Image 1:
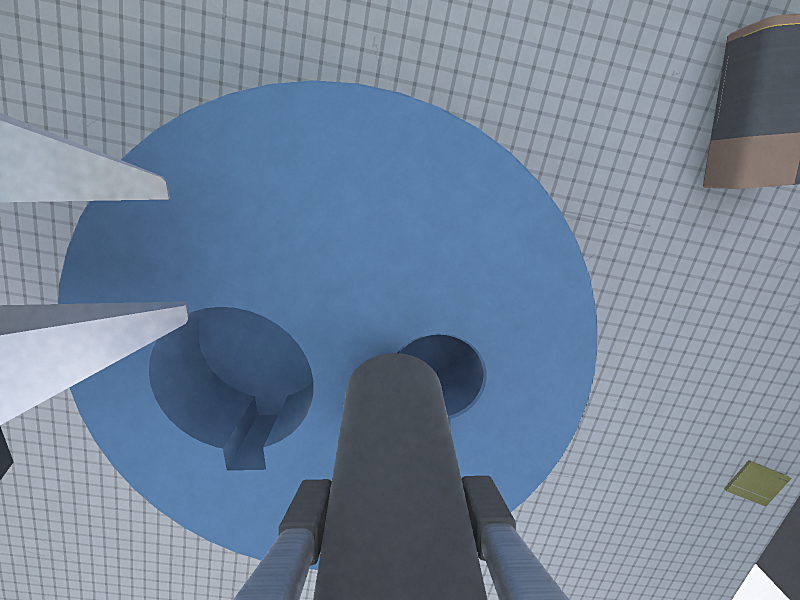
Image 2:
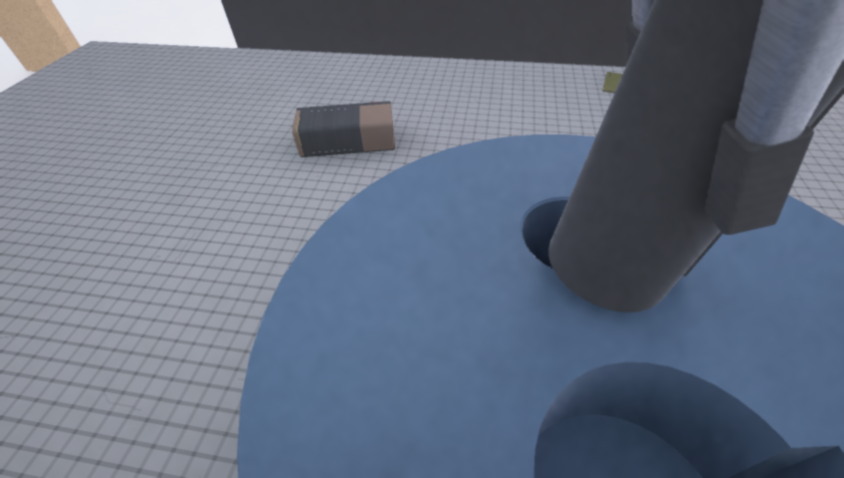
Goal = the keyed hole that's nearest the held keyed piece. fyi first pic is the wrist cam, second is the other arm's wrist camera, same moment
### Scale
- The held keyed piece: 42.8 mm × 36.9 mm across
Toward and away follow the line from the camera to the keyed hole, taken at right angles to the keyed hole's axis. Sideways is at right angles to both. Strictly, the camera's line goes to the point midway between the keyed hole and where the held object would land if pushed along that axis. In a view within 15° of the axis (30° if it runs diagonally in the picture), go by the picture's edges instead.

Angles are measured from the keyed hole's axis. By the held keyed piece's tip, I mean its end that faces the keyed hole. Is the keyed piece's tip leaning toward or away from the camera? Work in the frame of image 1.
It's leaning toward the camera.

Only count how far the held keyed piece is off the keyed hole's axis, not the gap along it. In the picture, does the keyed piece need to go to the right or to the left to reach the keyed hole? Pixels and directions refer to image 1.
It needs to go to the right.

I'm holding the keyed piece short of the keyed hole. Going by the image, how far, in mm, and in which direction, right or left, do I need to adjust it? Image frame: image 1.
17 mm, right

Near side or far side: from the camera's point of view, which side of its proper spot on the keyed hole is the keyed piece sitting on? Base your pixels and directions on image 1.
Far side

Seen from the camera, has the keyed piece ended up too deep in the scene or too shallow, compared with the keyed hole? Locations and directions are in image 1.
Too deep
